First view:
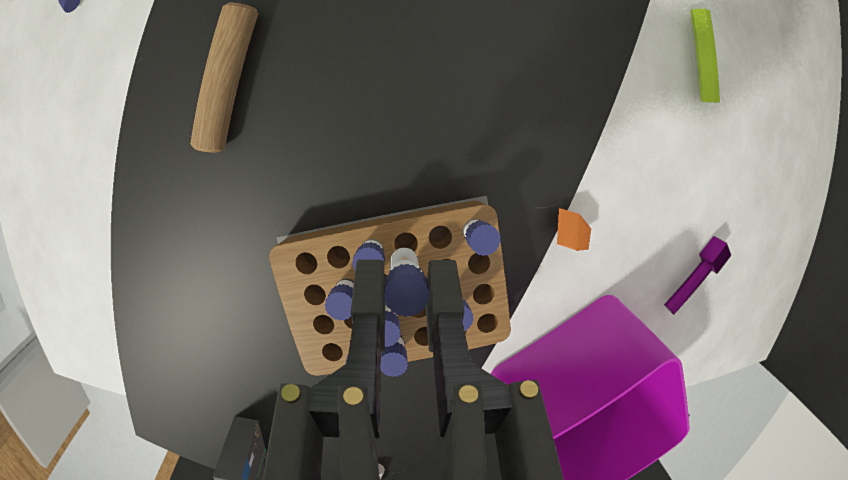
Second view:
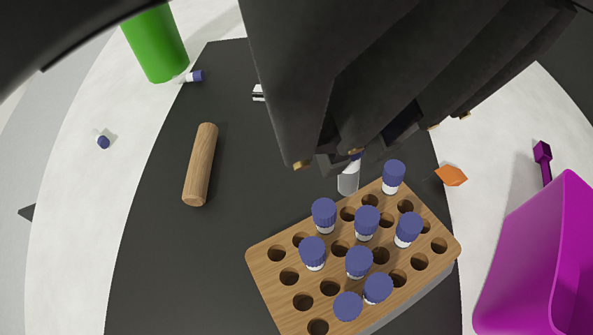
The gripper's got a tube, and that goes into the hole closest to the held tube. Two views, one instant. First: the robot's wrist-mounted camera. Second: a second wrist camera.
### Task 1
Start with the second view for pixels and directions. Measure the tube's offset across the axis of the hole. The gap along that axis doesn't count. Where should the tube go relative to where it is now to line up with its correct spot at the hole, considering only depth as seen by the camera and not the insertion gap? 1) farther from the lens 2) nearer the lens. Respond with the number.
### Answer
1
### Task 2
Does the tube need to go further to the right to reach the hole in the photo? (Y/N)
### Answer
Y
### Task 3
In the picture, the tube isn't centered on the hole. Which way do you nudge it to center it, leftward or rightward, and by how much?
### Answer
Rightward, 1.2 mm
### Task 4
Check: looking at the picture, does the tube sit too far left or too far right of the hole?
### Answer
Too far left
